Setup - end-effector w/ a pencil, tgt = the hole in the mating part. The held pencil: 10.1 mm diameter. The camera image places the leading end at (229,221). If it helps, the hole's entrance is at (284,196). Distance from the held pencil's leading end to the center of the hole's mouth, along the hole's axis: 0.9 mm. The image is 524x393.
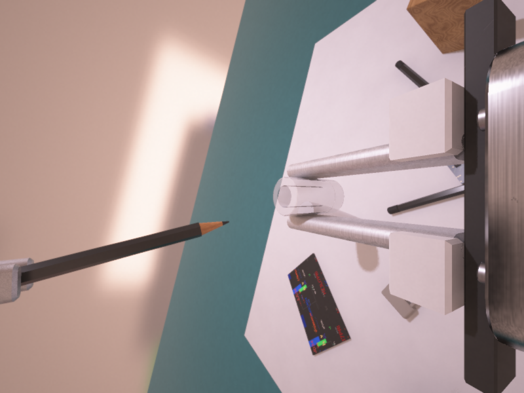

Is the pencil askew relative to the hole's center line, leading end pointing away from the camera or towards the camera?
Towards
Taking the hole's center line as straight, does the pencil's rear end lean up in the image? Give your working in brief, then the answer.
Leading end at (229,221)
50 mm back along its center line: (154,241)
If it were straight, that would be at (152,226)
The difference has a component of 15.9 px down in the image
At about 1.63 px/mm, that's 15.9 / 1.63 = 9.8 mm
Its rear end leans asin(9.8 / 50) = 11° that way, so its leading end points up in the image
Answer: No
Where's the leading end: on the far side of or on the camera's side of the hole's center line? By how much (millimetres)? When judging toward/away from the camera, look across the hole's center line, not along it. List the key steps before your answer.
Leading end at (229,221), hole at (284,196)
Gap along the axis ≈ 0.9 mm
Pushed straight in, it lands at (230,221)
Its miss has a component of 52.8 px away from the camera
Scale that way ≈ 0.83 px/mm
Offset = 52.8 / 0.83 = 63.6 mm
Answer: Far side, 63.6 mm
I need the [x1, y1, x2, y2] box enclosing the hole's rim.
[277, 185, 291, 207]
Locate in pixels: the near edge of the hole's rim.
(291,195)
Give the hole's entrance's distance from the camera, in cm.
11.0 cm
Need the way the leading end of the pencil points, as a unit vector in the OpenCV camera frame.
[0.90, -0.21, 0.37]
